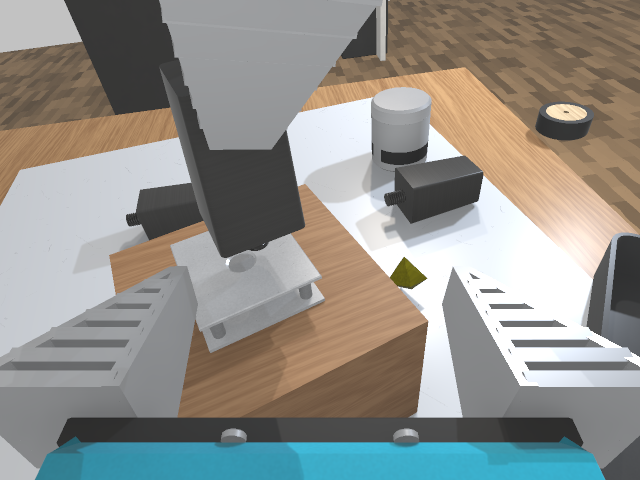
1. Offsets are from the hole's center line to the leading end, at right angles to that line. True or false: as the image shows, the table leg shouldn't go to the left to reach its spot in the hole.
False
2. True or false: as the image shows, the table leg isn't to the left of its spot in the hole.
True
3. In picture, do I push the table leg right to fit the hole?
No
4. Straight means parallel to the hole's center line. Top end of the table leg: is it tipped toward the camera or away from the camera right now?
toward
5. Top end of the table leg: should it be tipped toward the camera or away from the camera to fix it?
away
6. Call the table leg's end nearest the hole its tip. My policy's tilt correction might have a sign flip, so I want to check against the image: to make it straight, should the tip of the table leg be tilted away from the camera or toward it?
The tip should be tilted toward the camera.
